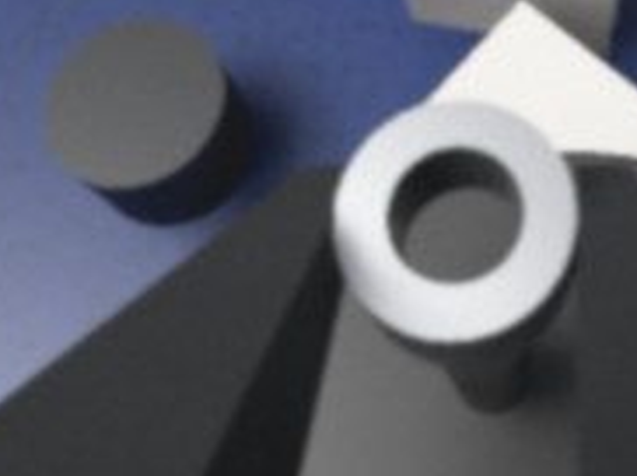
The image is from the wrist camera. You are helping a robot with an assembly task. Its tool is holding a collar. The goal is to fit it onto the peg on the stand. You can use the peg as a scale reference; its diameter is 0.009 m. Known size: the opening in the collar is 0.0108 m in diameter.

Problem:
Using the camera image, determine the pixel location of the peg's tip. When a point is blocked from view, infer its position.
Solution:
(478, 332)
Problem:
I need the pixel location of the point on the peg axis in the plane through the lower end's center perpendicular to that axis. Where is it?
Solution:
(466, 295)
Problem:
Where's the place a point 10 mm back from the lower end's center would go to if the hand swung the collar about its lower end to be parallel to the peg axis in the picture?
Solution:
(458, 221)
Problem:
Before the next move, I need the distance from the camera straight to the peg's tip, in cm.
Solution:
12.5 cm
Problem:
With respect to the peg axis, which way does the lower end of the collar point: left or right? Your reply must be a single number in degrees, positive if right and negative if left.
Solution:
1
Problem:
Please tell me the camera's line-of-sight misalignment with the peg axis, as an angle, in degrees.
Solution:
10
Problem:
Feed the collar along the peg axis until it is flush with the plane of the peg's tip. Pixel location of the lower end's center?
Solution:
(479, 292)
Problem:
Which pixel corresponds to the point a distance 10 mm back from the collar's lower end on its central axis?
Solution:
(456, 217)
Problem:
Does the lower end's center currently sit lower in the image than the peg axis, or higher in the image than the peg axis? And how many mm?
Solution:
3.6 mm higher
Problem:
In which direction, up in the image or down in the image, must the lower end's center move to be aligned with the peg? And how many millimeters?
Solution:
3.6 mm down
